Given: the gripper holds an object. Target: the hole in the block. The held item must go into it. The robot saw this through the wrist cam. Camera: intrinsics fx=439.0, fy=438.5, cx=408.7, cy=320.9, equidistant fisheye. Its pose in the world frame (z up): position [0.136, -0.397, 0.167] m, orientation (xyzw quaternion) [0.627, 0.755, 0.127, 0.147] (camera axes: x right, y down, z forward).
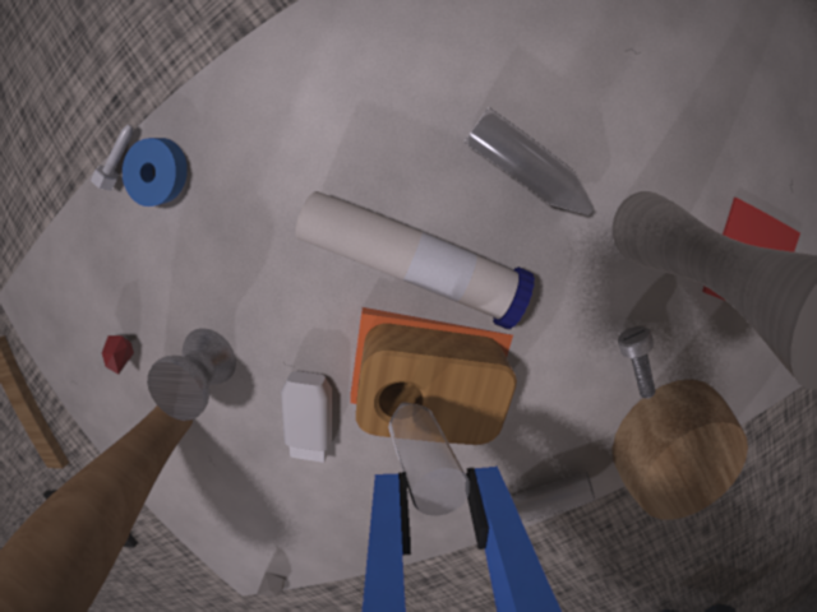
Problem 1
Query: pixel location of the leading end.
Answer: (404, 407)
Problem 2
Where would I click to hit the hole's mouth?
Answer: (401, 403)
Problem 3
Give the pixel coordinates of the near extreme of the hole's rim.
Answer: (399, 384)
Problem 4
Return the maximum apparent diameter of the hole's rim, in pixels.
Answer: 45
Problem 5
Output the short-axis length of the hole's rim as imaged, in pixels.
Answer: 37
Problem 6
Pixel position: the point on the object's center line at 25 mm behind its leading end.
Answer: (419, 441)
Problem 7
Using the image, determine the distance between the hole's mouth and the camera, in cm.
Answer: 16.3 cm
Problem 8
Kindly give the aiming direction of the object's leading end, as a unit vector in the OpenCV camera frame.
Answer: [-0.19, -0.26, 0.95]
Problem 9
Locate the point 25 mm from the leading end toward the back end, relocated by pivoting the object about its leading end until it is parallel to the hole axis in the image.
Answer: (407, 450)
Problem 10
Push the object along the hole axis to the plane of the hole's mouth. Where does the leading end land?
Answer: (404, 404)
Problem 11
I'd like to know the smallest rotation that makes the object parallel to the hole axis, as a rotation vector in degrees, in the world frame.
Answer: [7, 9, -1]
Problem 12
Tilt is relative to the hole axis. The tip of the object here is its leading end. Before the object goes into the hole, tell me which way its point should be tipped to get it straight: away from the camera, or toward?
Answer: Toward
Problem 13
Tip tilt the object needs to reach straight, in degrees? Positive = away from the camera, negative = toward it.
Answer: -7.6°
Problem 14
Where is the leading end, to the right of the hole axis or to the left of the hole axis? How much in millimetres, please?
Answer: 1 mm right
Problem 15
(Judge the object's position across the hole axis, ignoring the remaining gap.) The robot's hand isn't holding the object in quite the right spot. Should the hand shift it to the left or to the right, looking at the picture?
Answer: It should shift it to the left.
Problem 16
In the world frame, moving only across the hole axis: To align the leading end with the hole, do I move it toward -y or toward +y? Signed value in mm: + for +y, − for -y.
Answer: -1
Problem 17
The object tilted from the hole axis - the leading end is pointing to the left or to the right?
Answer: left
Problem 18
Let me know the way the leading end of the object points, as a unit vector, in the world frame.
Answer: [0.16, -0.23, -0.96]
